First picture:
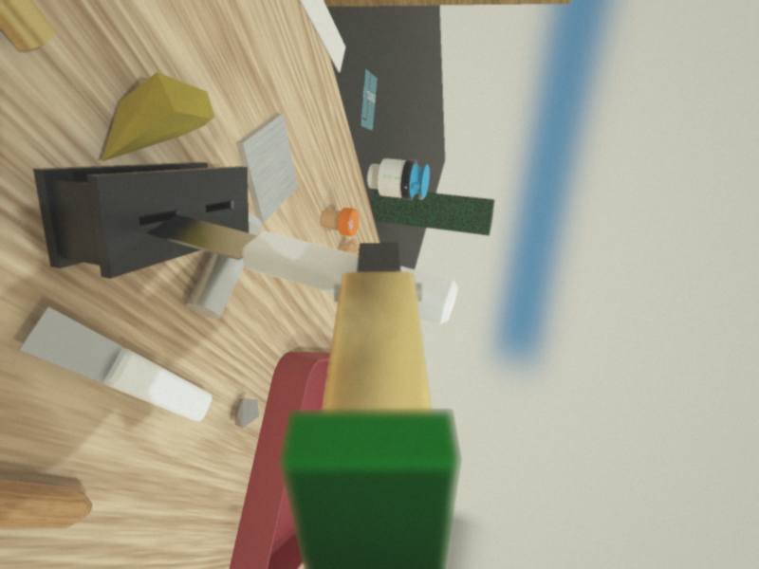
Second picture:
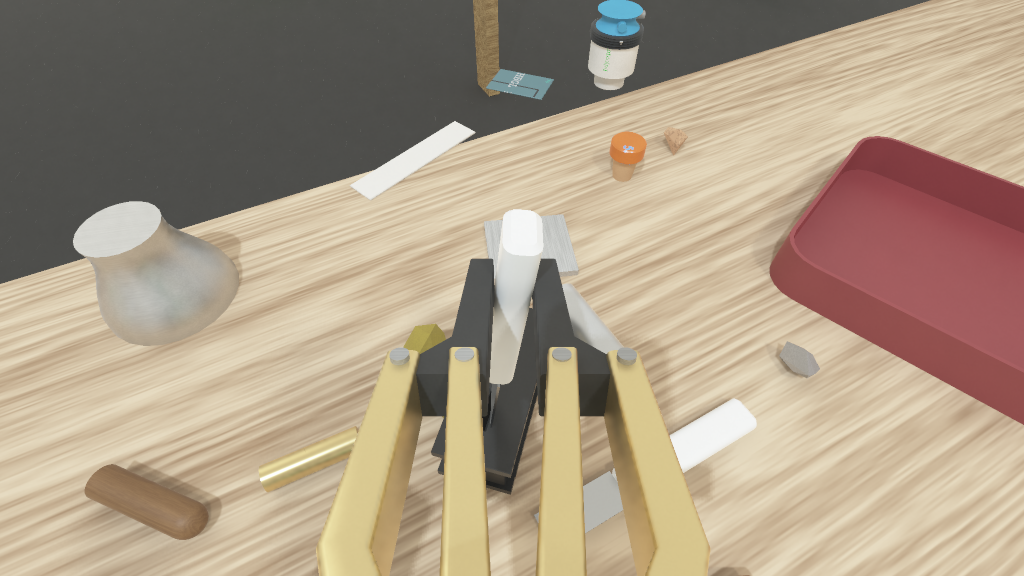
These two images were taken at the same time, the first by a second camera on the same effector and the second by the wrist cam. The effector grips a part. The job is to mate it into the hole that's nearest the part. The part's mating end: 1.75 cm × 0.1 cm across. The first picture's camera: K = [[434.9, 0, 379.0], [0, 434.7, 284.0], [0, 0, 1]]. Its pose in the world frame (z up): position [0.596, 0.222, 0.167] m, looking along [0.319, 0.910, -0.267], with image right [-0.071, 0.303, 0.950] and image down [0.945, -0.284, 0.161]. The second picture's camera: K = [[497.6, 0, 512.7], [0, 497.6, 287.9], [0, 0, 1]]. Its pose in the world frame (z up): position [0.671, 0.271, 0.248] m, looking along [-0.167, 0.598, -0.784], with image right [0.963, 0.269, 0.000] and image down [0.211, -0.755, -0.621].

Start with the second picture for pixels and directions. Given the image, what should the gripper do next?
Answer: Tilt the part's tail end 6 degrees to the left, pivoting on its tip. Turn it 16 degrees clockwise, as seen from its tail end. Shift the part 1.6 mm to the left and 1.1 mm further from the camera. Then slide it straight in.
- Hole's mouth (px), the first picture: x=160, y=218
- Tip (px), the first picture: x=162, y=223
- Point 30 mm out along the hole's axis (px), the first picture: x=223, y=228
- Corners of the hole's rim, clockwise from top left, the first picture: x=140, y=218, x=177, y=211, x=178, y=219, x=141, y=226
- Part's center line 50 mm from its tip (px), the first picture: x=271, y=253
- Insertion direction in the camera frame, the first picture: [-0.95, -0.16, 0.27]
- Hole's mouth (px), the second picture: x=487, y=409
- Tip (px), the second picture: x=491, y=409
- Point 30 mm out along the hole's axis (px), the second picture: x=484, y=378
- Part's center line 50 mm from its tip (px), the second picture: x=500, y=356
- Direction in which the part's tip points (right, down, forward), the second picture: [-0.11, 0.60, 0.79]
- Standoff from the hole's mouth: 1.3 mm
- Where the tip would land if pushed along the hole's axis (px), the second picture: x=491, y=411
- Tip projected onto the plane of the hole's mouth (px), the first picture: x=160, y=223
